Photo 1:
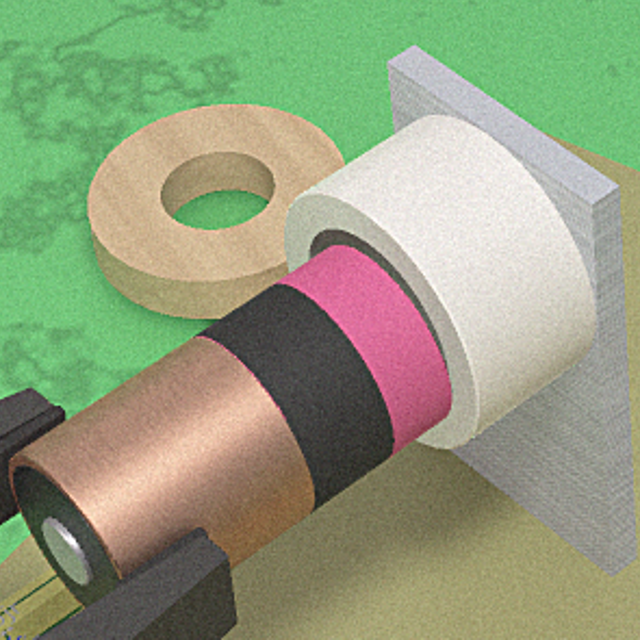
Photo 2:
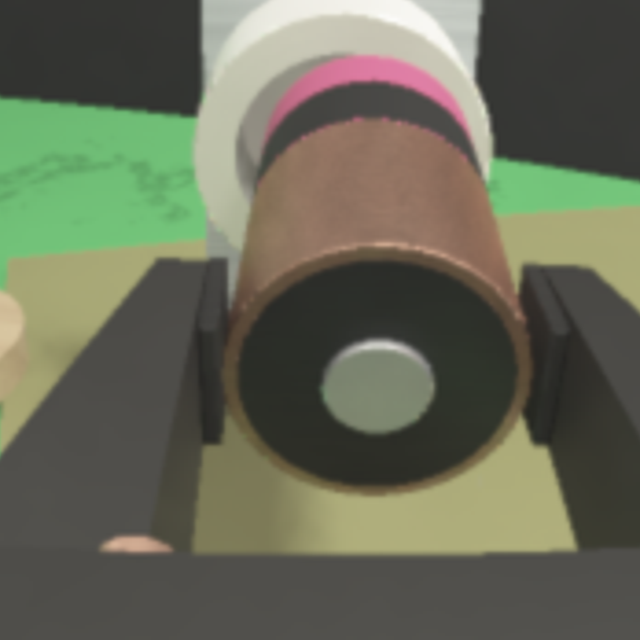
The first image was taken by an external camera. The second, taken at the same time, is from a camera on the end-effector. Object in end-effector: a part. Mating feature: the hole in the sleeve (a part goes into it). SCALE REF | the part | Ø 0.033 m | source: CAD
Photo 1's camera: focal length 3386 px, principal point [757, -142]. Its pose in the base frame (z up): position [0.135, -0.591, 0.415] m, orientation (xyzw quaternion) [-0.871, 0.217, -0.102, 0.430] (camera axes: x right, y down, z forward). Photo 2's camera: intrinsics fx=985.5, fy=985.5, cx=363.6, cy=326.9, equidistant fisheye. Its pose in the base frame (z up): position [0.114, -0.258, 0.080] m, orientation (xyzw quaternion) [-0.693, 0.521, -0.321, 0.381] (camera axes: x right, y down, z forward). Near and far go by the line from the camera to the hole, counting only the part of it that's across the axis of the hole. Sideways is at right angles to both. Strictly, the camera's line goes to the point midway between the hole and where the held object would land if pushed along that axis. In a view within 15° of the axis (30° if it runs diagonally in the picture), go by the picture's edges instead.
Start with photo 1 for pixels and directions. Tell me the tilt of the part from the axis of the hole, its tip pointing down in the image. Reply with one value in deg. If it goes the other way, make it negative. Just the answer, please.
0
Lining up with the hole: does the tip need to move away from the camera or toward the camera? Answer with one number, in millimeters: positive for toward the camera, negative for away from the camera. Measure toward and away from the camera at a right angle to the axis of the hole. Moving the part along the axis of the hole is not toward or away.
-3.4
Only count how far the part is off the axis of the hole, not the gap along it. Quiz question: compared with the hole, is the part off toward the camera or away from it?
Toward it
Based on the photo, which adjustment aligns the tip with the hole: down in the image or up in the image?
up
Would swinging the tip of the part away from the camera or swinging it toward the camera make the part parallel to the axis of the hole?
away
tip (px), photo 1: [387, 332]
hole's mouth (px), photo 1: [378, 321]
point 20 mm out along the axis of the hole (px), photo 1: [280, 387]
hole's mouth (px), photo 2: [342, 157]
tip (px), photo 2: [367, 153]
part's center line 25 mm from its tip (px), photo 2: [370, 225]
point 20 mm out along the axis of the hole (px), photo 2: [347, 207]
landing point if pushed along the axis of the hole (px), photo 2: [367, 151]
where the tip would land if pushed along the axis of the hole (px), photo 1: [393, 328]
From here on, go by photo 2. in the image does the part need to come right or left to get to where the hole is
left
